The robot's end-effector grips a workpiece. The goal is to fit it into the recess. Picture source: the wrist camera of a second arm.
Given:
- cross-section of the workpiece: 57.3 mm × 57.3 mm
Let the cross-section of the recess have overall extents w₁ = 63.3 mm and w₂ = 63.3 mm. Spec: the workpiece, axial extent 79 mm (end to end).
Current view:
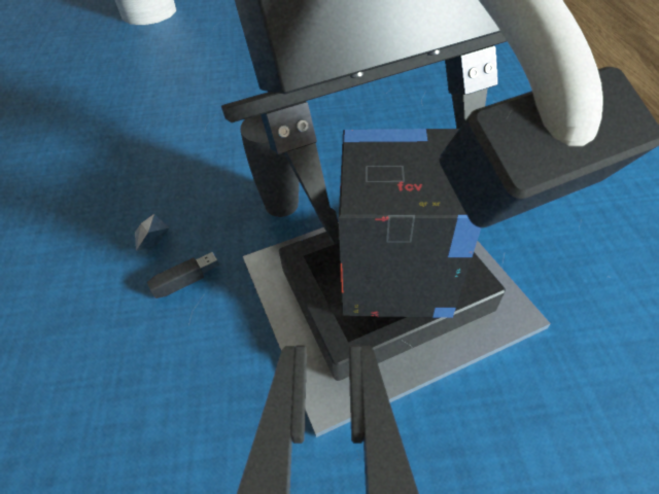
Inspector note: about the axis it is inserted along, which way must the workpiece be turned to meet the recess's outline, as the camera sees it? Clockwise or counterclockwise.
counterclockwise
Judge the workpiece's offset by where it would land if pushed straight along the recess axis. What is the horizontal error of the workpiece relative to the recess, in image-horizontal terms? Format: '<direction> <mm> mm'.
right 11.6 mm
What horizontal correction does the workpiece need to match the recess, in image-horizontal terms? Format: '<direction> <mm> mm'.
left 11.6 mm
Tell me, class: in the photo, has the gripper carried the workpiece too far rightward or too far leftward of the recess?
It has carried it too far rightward.
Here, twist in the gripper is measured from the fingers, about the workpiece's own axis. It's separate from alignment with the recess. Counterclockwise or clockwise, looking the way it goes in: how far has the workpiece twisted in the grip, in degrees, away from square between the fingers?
clockwise, 27 degrees
